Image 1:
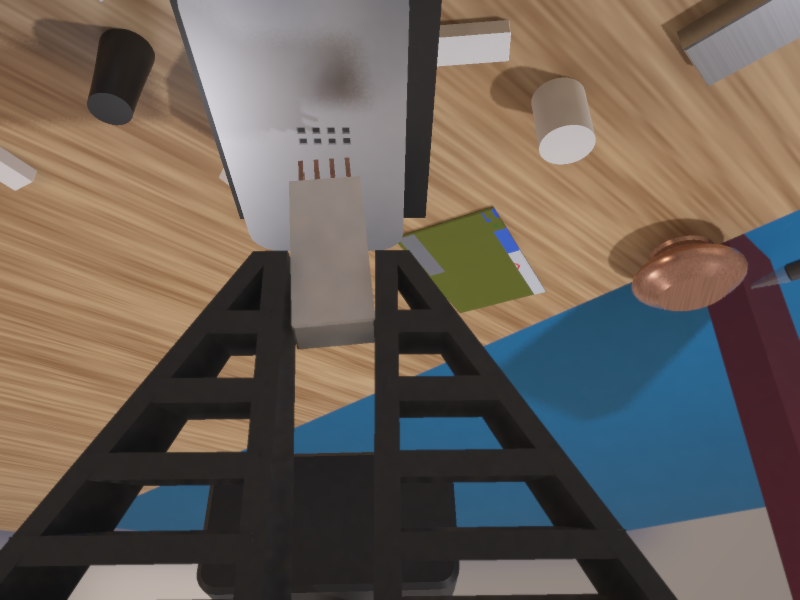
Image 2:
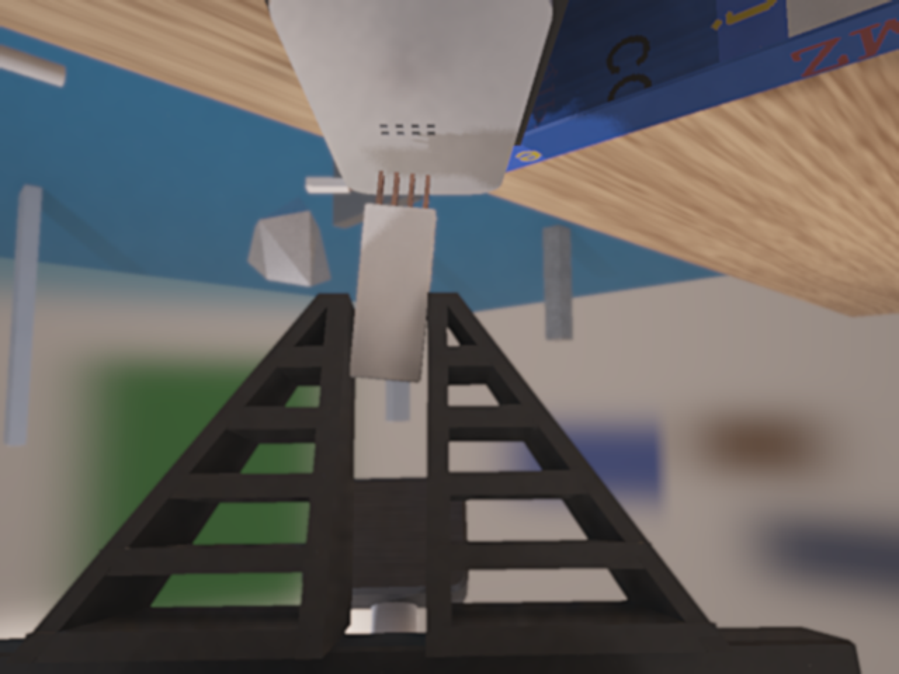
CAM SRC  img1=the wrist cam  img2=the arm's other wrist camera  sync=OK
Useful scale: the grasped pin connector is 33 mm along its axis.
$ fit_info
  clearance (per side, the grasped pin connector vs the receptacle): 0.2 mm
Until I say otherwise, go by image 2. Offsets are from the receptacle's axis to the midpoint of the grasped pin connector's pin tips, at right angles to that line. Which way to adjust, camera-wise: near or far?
Near.

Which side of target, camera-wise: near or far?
Far.

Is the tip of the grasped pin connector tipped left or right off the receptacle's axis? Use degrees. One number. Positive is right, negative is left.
5

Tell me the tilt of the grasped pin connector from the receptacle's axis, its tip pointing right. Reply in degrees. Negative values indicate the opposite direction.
5

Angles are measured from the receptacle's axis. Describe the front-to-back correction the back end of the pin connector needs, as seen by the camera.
Leaning toward the camera

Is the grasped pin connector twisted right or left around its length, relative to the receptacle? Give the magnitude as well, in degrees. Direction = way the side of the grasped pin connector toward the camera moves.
0°
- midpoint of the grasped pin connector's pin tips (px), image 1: [324, 166]
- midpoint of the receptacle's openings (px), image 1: [324, 136]
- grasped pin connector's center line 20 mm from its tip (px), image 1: [330, 259]
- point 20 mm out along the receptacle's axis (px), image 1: [318, 229]
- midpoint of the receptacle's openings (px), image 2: [407, 130]
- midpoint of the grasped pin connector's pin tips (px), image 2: [405, 175]
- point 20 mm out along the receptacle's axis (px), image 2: [407, 249]
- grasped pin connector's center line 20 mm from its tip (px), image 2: [394, 297]
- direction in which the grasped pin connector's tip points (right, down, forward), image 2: [0.09, -1.00, 0.01]
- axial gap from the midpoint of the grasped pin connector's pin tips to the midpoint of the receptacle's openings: 7.5 mm
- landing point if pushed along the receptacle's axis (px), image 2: [405, 131]
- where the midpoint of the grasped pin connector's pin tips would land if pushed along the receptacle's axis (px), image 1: [326, 133]
